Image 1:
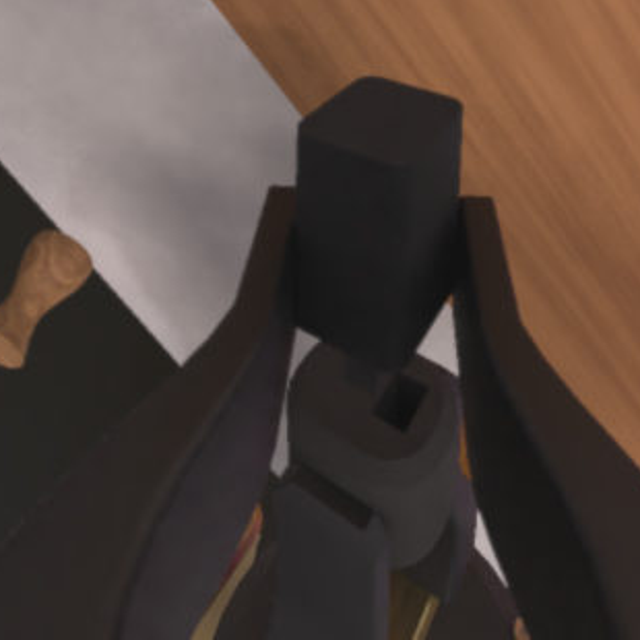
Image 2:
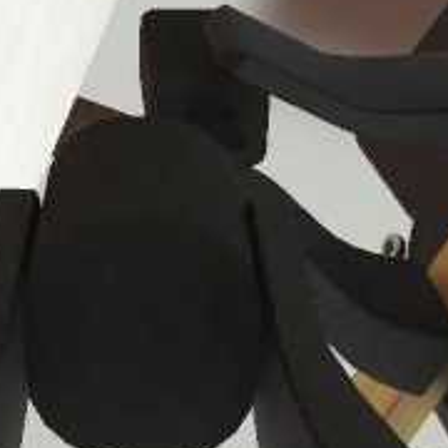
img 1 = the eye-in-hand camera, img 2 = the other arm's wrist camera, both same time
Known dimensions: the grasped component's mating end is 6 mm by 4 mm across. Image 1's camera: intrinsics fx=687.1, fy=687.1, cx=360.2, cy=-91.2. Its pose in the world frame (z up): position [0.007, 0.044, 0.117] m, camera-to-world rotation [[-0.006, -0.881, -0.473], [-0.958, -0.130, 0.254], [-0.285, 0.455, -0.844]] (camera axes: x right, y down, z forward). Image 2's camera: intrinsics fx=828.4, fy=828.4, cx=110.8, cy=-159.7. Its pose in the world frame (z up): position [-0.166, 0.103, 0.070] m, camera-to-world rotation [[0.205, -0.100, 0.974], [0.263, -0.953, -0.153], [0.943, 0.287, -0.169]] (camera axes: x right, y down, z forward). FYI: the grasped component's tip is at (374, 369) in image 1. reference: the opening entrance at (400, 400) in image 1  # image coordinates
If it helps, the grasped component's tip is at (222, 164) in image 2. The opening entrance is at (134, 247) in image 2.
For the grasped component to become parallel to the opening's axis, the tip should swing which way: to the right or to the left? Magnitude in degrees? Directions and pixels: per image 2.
left, 5°

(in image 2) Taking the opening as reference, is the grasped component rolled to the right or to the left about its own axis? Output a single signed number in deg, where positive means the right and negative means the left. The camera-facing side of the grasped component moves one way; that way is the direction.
1

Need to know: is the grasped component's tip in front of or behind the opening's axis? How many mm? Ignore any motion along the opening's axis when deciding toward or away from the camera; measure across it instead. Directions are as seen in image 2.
behind, 2.6 mm

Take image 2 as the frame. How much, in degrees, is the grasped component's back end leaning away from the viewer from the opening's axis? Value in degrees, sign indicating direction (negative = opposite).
-2

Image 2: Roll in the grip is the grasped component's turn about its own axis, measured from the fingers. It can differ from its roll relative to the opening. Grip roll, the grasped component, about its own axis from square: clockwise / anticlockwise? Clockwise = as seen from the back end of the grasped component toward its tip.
clockwise
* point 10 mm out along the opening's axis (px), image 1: (402, 341)
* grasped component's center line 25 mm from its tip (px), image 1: (381, 160)
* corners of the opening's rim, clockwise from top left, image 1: (396, 369), (429, 387), (404, 434), (370, 413)
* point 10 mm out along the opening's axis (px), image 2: (135, 185)
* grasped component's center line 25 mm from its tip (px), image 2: (191, 62)
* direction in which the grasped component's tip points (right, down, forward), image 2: [0.05, 0.22, -0.97]
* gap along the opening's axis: 17.3 mm
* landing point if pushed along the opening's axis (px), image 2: (238, 267)
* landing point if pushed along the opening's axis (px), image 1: (373, 482)

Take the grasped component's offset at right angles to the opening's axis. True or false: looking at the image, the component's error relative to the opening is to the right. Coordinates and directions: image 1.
False

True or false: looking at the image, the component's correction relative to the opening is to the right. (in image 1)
True
